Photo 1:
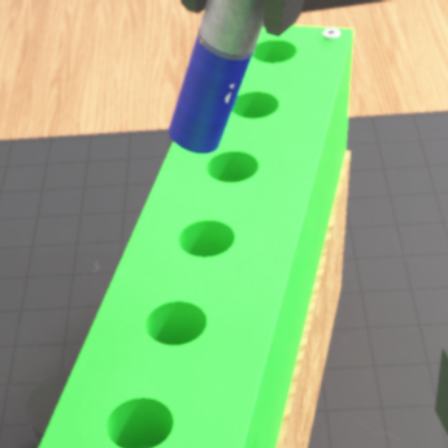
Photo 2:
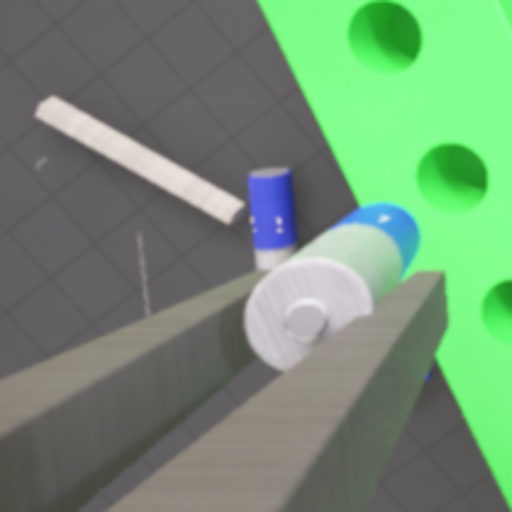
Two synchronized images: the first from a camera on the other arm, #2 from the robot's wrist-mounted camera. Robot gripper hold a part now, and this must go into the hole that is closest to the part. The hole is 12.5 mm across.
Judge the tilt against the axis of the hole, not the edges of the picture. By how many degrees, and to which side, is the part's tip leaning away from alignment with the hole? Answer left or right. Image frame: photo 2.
17 degrees, left
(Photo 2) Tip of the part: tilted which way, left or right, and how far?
17° to the left
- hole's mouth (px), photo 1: (206, 238)
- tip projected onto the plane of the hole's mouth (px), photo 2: (453, 186)
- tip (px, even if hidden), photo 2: (381, 239)
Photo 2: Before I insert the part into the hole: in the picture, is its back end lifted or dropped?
Lifted
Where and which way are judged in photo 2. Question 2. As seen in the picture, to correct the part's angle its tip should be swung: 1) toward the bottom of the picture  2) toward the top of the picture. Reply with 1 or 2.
2
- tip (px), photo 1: (193, 137)
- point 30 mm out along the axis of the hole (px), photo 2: (367, 238)
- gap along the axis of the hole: 26.5 mm
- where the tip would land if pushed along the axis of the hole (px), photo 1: (203, 242)
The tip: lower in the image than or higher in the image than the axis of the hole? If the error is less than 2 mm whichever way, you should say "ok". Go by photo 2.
ok
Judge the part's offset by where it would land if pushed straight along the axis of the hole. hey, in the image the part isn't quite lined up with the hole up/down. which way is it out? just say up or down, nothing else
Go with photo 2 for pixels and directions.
down
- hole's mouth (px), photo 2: (452, 178)
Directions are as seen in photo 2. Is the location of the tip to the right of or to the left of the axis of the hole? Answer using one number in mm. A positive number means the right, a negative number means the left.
+0.1
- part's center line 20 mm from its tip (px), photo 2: (355, 266)
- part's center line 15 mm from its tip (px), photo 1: (216, 71)
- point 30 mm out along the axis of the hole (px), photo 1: (196, 117)
